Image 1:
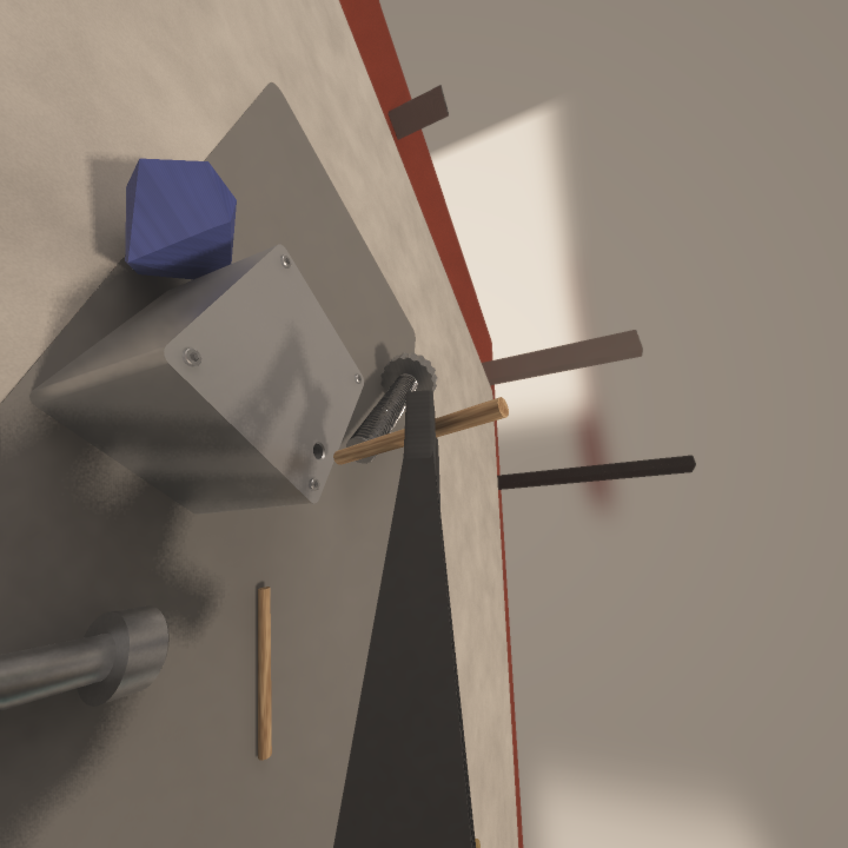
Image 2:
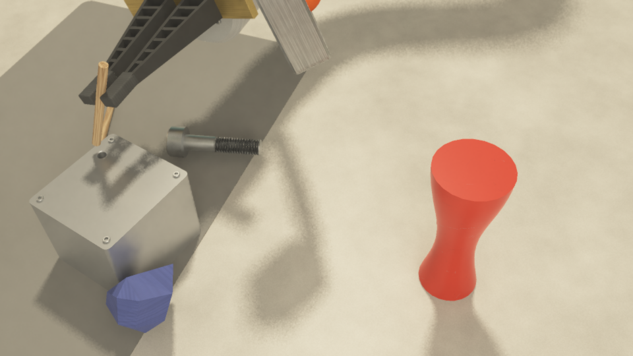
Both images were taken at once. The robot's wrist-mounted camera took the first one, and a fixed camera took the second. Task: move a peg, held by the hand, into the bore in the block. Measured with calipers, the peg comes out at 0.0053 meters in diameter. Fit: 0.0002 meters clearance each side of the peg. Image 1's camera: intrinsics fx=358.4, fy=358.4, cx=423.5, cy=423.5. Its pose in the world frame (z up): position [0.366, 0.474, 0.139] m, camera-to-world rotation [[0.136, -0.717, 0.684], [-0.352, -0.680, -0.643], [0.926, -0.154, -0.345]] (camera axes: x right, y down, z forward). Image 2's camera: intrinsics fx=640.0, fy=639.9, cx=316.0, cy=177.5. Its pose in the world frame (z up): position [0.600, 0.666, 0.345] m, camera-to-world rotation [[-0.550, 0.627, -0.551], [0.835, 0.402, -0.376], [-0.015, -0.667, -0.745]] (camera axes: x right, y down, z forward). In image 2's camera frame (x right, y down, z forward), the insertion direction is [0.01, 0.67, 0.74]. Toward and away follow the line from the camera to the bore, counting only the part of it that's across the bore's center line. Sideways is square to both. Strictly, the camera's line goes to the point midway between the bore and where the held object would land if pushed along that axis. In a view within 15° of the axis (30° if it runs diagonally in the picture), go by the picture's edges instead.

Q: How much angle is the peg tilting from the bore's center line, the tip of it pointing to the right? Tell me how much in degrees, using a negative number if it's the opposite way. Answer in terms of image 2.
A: -16
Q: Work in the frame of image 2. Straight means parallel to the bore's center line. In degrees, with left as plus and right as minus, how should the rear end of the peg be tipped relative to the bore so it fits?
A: +16°
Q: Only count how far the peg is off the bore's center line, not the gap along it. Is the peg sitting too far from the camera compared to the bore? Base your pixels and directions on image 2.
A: Yes
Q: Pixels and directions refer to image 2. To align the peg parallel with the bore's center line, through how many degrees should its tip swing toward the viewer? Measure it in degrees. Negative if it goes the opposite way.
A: 11
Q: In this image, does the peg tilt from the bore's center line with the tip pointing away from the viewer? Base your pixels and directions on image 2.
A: yes
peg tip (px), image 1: (339, 457)
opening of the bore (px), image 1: (319, 451)
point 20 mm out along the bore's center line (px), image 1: (367, 443)
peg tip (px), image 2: (96, 142)
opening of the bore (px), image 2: (101, 154)
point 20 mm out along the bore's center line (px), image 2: (92, 131)
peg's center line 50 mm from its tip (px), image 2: (101, 86)
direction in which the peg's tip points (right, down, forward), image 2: [-0.31, 0.60, 0.74]
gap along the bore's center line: 7.2 mm
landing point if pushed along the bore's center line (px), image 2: (99, 151)
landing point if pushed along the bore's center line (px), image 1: (323, 460)
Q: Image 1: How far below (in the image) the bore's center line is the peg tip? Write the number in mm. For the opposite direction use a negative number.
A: 3.4
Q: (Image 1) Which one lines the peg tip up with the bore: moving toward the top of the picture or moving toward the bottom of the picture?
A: up
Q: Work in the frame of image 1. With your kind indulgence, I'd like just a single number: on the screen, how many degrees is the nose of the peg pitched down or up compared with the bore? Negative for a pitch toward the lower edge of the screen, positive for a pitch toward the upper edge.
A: -6°
